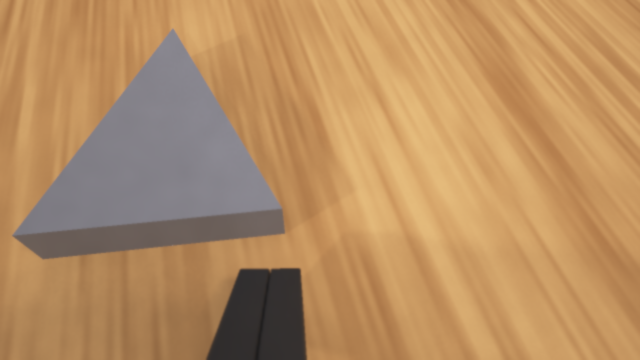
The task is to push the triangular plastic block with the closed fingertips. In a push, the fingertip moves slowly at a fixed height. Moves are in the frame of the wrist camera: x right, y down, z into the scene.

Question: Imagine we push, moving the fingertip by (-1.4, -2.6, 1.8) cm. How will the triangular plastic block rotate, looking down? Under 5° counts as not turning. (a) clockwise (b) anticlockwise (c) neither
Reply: b

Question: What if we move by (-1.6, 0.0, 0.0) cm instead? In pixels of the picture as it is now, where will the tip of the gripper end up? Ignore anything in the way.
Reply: (204, 301)

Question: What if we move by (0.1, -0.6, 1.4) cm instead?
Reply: (279, 267)

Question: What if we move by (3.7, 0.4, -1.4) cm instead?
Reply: (440, 341)

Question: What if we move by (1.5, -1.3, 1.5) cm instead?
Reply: (331, 241)

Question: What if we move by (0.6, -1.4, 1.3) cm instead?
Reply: (299, 237)
